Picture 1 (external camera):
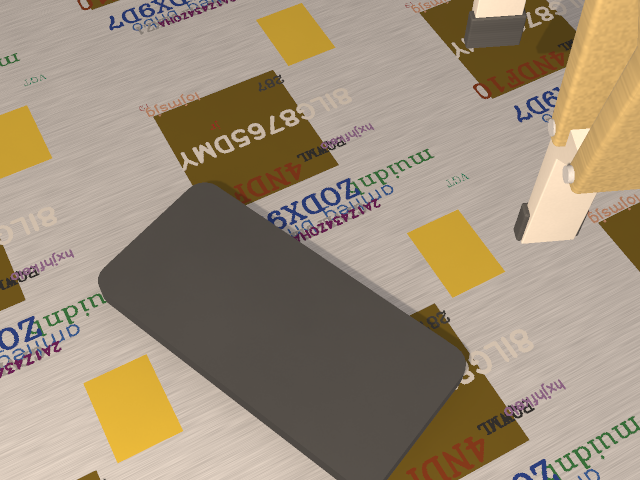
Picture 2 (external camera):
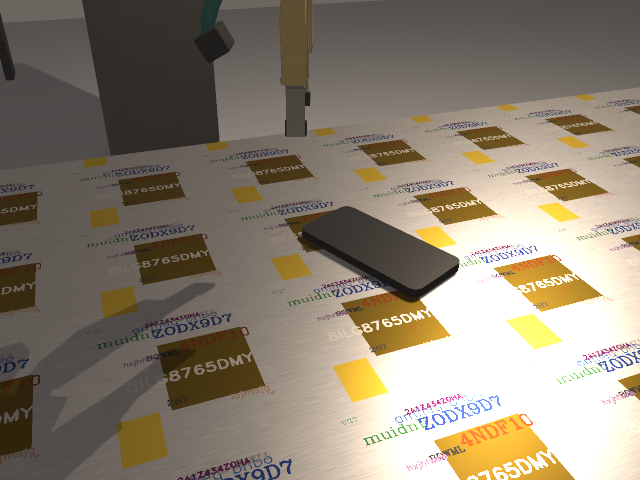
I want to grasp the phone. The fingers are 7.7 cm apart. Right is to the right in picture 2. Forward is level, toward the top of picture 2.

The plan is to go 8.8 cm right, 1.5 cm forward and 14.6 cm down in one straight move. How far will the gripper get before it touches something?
About 15.8 cm
